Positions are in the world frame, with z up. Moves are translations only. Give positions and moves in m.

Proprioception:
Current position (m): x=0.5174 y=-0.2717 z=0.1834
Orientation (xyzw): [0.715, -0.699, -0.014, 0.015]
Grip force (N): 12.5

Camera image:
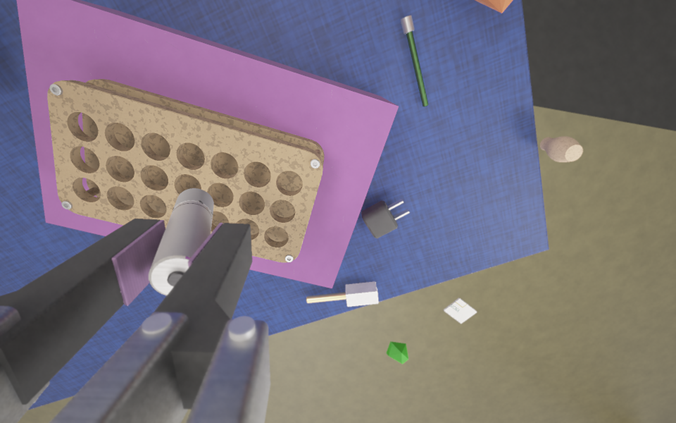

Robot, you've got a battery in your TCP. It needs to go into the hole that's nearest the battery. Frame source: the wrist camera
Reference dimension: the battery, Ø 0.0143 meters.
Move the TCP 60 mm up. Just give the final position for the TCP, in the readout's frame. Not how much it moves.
x=0.5174 y=-0.2717 z=0.2434
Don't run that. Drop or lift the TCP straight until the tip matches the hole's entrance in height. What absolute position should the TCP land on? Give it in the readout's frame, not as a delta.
x=0.5174 y=-0.2717 z=0.1382
